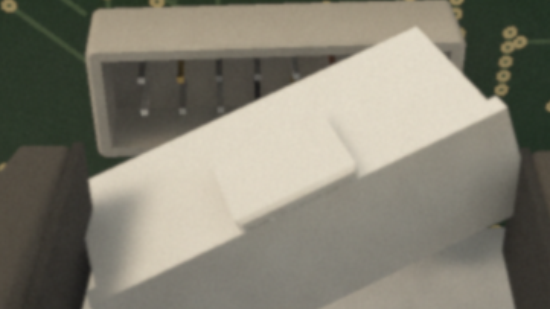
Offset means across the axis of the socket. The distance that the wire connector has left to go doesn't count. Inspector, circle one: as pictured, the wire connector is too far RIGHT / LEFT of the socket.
Left
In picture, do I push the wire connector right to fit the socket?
Yes
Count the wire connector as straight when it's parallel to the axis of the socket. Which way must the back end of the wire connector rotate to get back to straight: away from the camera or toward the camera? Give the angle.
Away from the camera, 6°
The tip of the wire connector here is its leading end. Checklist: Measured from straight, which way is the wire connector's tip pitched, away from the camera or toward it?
The tip is pitched 6° away from the camera.
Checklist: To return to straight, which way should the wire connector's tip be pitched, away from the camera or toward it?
The tip should be pitched 6° toward the camera.
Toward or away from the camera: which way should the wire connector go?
Away from the camera
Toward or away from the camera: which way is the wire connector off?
Toward the camera
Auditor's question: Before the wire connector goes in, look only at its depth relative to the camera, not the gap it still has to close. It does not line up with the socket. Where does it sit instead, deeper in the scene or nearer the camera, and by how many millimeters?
Nearer the camera, 1.5 mm
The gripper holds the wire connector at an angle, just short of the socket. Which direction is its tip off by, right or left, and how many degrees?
Left, 13 degrees
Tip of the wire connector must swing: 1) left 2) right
2
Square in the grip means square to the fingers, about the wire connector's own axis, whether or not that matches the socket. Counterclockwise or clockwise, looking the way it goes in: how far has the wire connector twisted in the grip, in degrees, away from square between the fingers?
counterclockwise, 20 degrees
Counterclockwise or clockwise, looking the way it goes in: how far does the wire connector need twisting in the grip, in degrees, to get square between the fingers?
clockwise, 20 degrees
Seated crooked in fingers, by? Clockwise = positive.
-20°
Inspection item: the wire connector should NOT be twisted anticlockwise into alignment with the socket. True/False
True
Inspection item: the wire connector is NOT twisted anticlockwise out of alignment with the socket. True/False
False
